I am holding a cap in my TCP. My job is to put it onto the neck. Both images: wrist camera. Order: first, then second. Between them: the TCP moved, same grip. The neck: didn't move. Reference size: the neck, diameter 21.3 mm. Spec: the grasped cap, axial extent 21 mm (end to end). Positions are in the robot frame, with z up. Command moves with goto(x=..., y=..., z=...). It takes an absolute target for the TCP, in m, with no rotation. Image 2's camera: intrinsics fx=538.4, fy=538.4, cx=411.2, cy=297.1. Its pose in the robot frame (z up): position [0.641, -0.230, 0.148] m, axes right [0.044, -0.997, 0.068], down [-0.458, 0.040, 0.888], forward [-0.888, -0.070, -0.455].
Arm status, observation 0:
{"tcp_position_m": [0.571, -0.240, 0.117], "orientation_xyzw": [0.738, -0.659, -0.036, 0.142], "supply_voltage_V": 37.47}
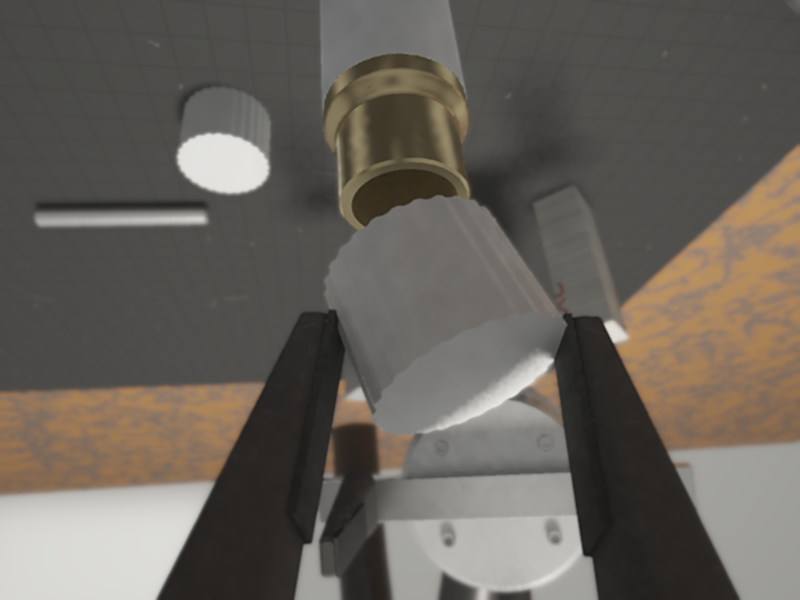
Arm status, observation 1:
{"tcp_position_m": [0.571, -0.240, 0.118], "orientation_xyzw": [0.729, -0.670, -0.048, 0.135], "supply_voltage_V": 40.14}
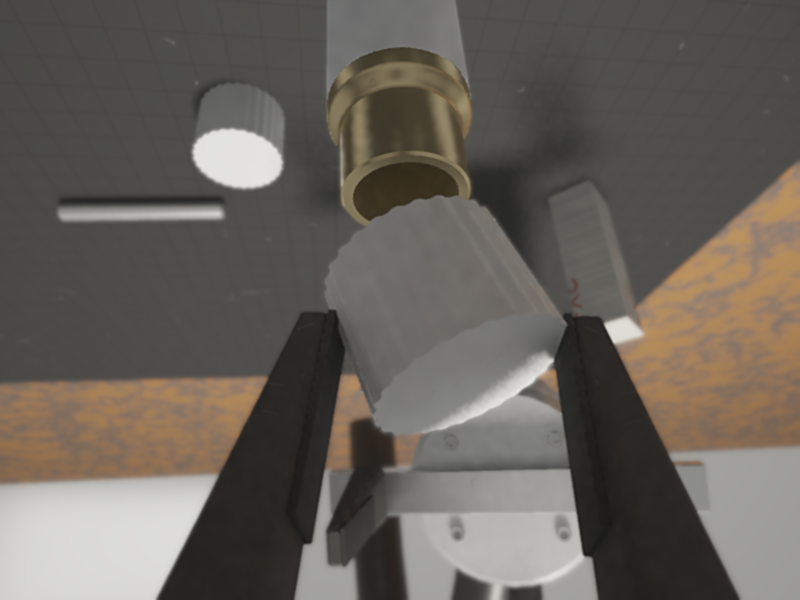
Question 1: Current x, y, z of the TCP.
[0.571, -0.240, 0.118]
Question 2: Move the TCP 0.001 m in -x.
goto(x=0.570, y=-0.240, z=0.118)
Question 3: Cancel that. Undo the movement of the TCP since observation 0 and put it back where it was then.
goto(x=0.571, y=-0.240, z=0.117)
